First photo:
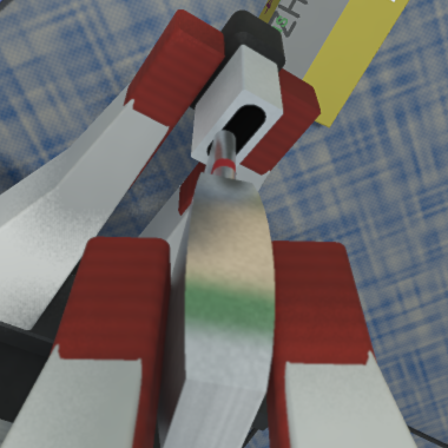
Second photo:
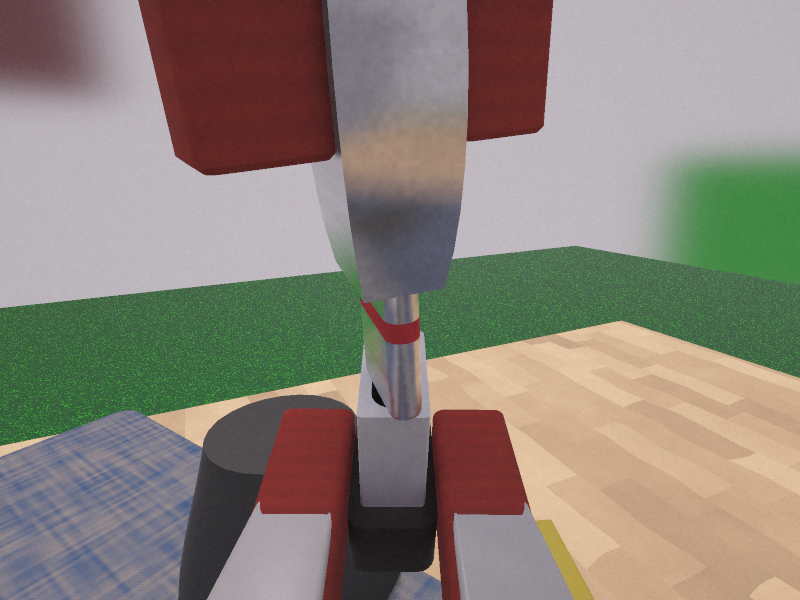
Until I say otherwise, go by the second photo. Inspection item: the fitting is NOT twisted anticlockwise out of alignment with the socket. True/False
False

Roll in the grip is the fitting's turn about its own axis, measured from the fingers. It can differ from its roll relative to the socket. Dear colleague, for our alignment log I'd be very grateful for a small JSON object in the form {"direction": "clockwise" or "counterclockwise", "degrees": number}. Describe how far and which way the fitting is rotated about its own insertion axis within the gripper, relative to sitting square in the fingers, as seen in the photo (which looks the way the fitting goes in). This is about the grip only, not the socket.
{"direction": "clockwise", "degrees": 13}

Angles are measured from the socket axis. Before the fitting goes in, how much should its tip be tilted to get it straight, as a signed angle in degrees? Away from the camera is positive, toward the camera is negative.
+6°

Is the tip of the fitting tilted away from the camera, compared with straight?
No

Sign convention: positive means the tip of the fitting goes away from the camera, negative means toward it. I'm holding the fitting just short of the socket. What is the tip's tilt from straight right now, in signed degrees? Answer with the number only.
-6

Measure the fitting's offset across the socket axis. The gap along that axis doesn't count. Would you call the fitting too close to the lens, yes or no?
Yes

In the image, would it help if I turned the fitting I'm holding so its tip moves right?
No

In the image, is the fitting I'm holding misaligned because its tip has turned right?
Yes
